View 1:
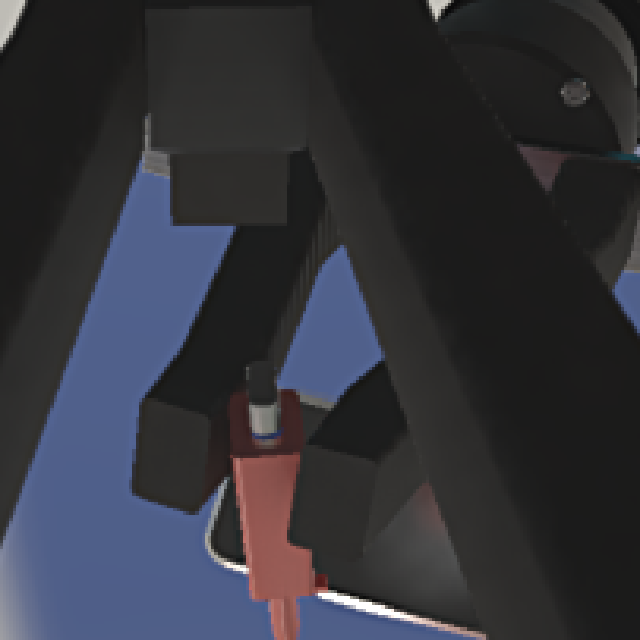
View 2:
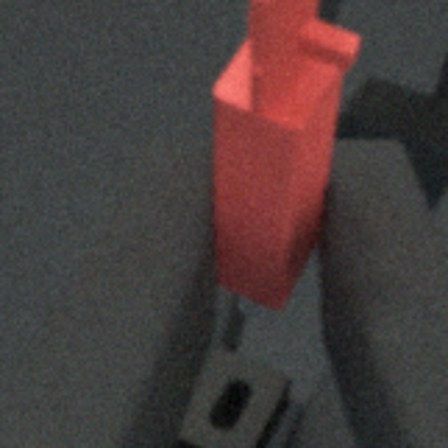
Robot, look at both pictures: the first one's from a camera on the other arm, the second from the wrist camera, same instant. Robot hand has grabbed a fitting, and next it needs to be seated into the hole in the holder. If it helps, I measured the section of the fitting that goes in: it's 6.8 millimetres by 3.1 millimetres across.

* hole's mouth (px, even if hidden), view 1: [227, 181]
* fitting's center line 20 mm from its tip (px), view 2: [271, 190]
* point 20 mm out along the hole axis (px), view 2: [226, 319]
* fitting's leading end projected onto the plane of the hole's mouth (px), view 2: [262, 401]
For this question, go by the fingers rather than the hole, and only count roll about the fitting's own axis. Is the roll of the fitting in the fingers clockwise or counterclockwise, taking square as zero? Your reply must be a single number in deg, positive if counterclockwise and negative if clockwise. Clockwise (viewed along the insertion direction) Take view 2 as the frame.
-25.9
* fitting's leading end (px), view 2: [263, 292]
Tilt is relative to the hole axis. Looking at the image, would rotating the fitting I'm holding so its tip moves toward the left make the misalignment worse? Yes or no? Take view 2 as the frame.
Yes
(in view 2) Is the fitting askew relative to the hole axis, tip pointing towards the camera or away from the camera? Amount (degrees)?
6.3° away
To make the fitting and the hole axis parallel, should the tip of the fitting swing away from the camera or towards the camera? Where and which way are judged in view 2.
towards
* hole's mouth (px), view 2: [230, 404]
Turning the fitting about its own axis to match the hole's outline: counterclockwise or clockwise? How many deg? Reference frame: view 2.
1.4° counterclockwise
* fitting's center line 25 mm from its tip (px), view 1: [274, 515]
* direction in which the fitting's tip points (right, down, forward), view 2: [-0.04, 0.66, 0.75]
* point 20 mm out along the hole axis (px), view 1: [227, 337]
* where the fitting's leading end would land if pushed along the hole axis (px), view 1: [265, 193]
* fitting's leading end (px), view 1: [262, 383]
